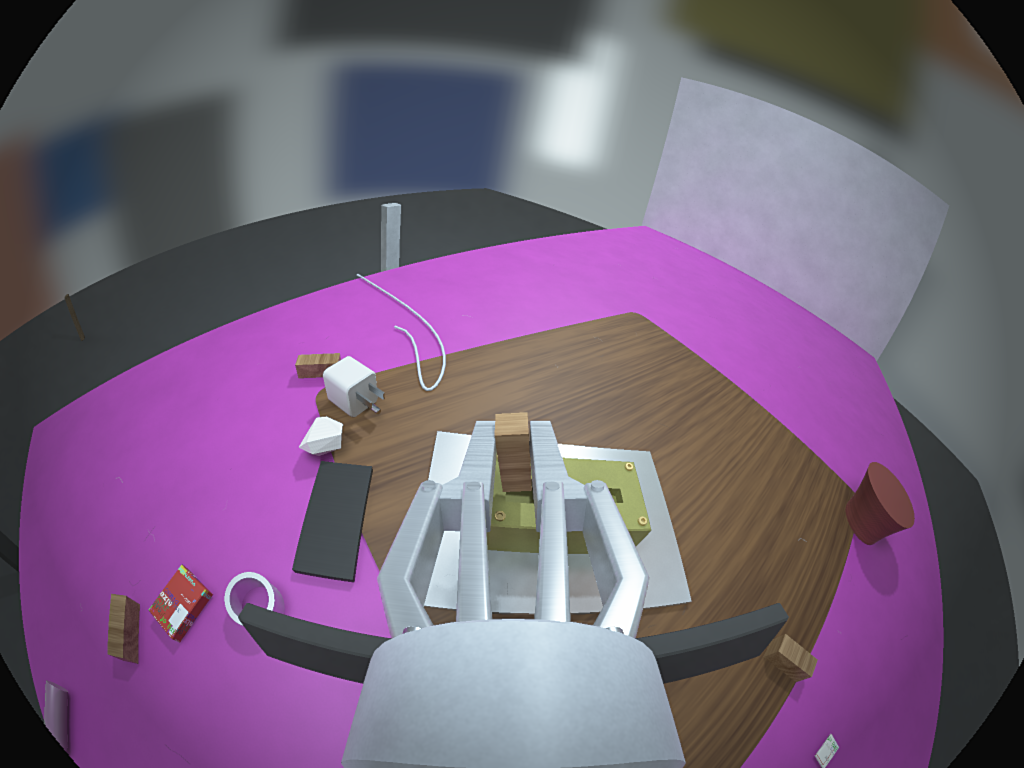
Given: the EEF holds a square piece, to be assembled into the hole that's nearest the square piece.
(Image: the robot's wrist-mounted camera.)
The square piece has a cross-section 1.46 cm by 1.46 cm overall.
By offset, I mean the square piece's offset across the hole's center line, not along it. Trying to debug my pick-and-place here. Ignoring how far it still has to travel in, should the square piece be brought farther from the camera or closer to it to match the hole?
Farther

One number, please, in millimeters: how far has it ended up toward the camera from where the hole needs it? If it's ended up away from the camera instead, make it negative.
+3.2 mm

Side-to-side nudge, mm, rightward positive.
3.3 mm

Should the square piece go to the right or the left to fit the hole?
It should go to the right.

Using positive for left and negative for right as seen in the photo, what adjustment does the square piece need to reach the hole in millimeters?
-3.3 mm

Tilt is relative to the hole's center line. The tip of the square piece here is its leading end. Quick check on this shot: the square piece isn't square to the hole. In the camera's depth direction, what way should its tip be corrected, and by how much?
Away from the camera, 2°

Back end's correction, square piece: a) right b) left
a

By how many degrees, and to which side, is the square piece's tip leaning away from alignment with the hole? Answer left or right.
14 degrees, right
